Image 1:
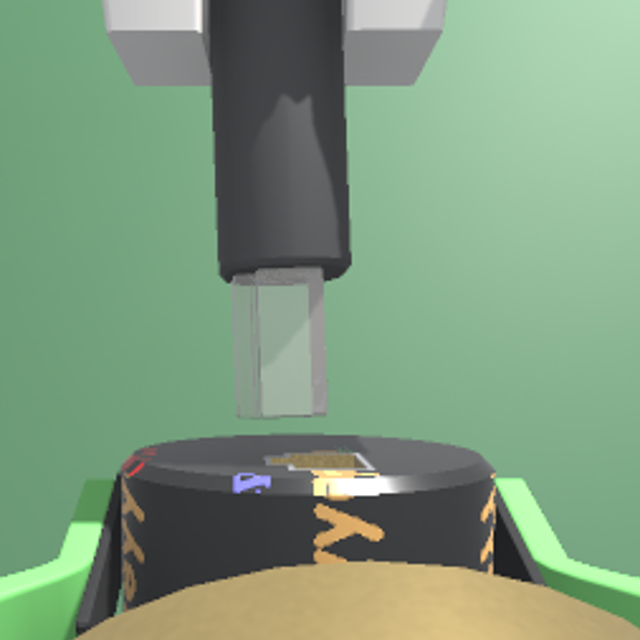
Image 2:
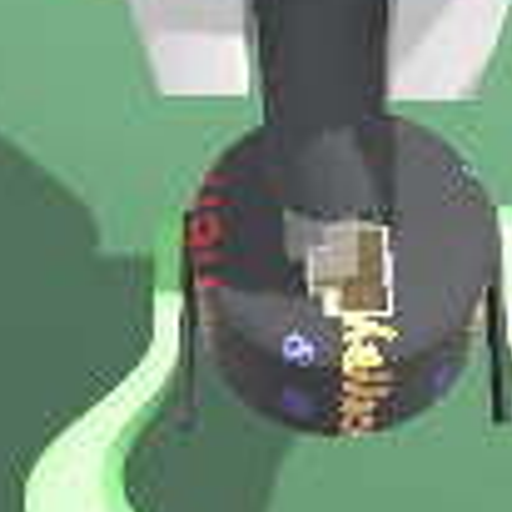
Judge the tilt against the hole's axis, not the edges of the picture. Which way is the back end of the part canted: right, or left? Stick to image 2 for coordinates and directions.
It's canted left.
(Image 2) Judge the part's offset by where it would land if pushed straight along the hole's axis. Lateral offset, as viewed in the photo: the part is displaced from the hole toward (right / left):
Left
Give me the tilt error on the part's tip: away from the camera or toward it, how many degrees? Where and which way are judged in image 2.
Toward the camera, 4°
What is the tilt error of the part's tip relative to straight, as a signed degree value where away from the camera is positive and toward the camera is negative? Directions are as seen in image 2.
-4°
